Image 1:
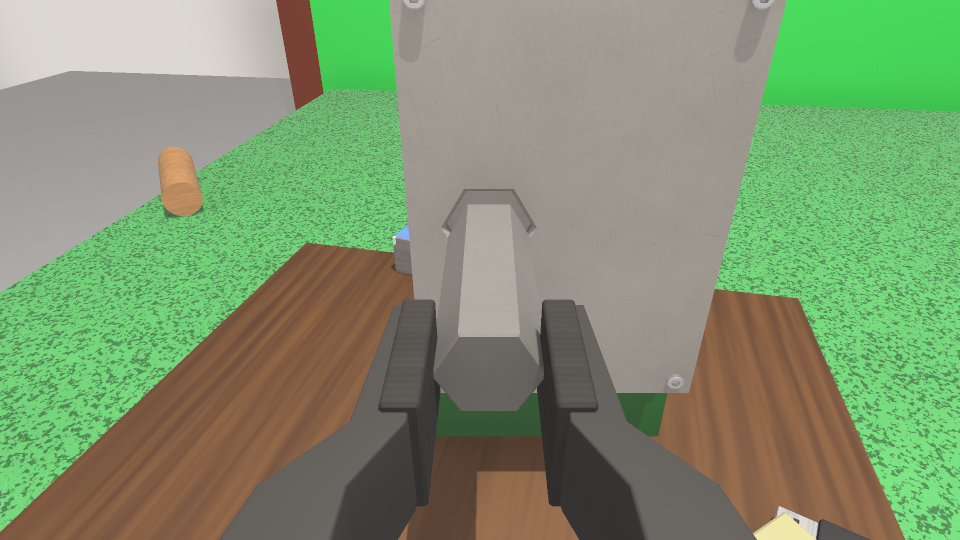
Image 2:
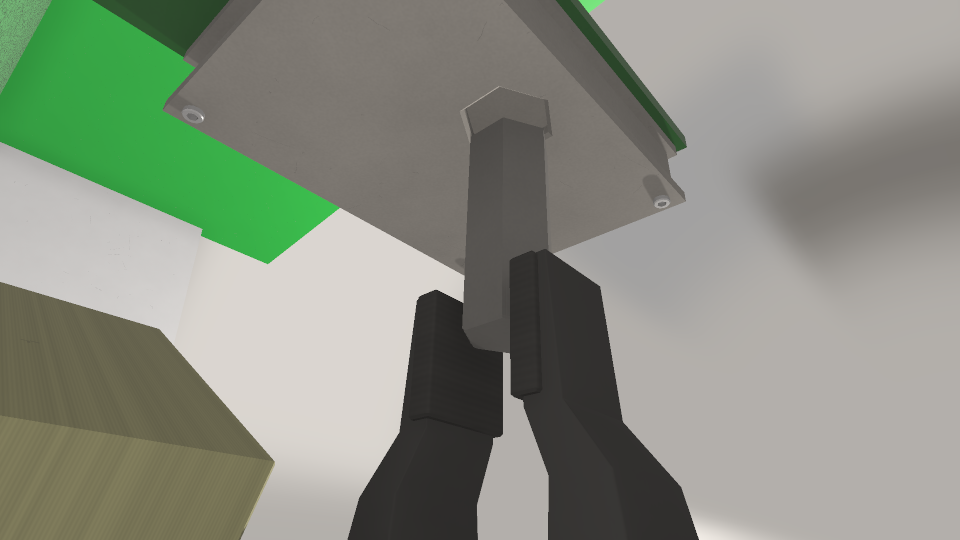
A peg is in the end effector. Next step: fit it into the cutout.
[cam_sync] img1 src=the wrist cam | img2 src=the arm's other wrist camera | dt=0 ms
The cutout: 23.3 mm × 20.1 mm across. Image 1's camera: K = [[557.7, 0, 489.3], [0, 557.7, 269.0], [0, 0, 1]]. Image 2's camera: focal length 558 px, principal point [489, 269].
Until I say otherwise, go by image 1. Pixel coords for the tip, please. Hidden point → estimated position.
[488, 236]
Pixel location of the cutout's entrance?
[488, 227]
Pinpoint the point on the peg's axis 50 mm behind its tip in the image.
[488, 367]
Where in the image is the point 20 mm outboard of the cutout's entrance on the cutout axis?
[488, 266]
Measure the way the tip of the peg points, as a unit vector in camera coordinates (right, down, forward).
[0.00, -0.52, 0.85]
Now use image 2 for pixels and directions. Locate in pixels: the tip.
[509, 145]
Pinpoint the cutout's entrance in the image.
[507, 123]
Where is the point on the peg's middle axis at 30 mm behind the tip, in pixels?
[509, 246]
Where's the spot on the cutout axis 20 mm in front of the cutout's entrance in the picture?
[507, 186]
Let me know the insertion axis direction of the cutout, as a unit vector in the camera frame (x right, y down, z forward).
[0.01, -0.87, 0.49]
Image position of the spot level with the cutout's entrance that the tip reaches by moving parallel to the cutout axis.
[509, 126]
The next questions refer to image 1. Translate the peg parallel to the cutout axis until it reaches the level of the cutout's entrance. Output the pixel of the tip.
[488, 224]
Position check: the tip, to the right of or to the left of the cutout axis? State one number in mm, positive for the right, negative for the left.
0
